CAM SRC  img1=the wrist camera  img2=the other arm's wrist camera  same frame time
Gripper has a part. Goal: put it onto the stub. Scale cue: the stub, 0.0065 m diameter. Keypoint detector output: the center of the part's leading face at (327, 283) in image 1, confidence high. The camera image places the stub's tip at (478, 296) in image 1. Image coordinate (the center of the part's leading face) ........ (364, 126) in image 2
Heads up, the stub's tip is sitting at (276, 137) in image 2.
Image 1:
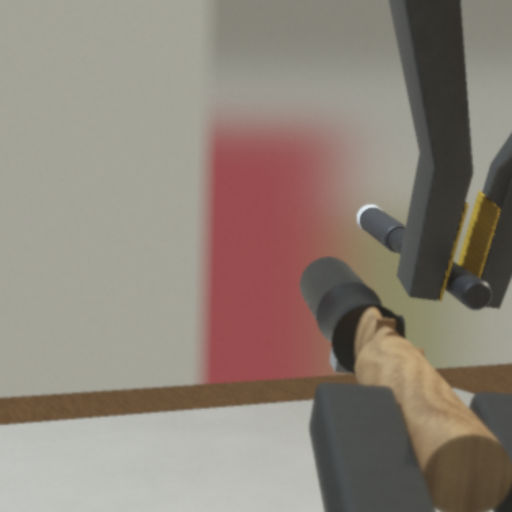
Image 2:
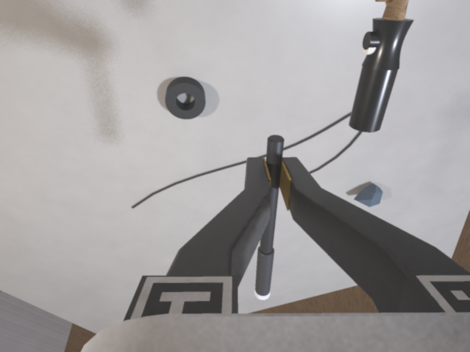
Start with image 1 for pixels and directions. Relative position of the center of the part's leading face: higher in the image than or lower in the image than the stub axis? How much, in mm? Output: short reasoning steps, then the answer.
Leading end at (327, 283), stub at (478, 296)
Gap along the axis ≈ 4.4 mm
Pushed straight on, it lands at (323, 278)
Its miss has a component of 20.1 px up in the image
Scale that way ≈ 4.65 px/mm
Offset = 20.1 / 4.65 = 4.3 mm
Answer: 4.3 mm higher
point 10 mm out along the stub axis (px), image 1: (496, 309)
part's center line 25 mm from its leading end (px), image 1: (353, 320)
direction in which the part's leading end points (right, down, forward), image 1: [-0.06, -0.21, 0.98]
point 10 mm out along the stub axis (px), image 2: (278, 112)
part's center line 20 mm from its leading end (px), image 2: (378, 72)
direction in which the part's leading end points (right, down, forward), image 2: [0.00, 0.84, 0.54]
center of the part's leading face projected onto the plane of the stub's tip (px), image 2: (361, 137)
